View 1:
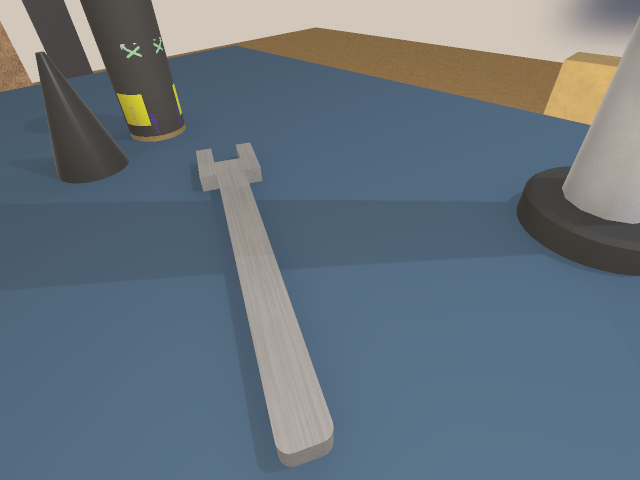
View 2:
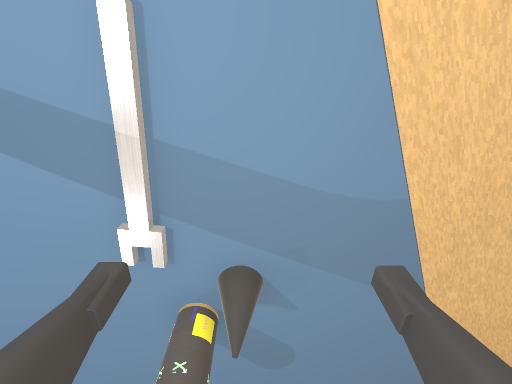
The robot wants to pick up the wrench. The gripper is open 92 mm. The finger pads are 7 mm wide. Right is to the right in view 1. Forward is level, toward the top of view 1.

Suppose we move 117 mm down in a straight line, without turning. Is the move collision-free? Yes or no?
Yes
